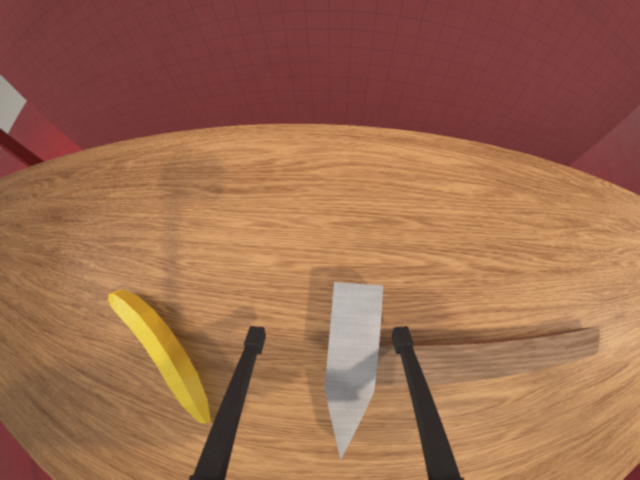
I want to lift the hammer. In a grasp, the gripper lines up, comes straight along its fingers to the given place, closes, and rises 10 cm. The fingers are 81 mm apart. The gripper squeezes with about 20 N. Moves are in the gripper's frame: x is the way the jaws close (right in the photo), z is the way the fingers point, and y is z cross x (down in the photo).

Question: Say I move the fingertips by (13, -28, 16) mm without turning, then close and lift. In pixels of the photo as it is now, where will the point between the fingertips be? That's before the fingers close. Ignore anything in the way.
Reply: (350, 282)

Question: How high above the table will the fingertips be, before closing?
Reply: 29 mm

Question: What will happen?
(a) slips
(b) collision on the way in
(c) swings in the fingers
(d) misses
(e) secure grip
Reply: c

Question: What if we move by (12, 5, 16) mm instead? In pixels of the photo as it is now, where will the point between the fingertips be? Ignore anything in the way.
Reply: (346, 322)
